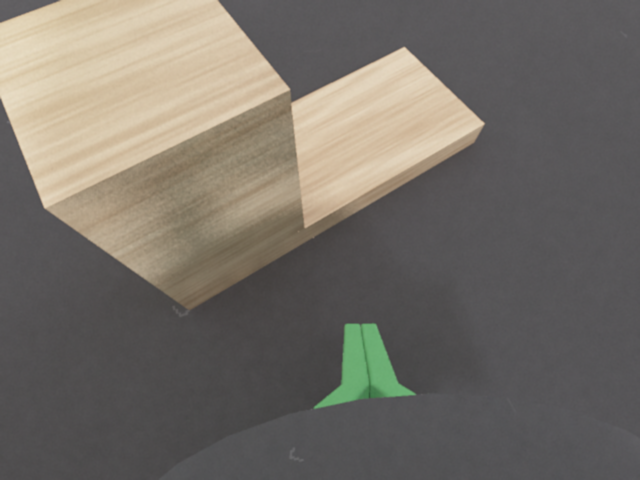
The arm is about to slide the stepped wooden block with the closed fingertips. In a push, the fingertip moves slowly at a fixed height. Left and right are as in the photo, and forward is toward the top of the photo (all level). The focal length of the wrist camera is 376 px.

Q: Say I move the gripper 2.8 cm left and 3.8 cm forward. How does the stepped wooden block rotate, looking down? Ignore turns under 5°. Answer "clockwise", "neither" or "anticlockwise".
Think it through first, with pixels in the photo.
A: The push goes from (360, 338) to (264, 212).
In the photo, it goes mostly up.
The center of mass is at (232, 157). Projected to the push's height, it's at (242, 182).
The push's line passes through the center of mass.
Pushing up, through the center of mass, slides it with almost no turn.
Answer: neither
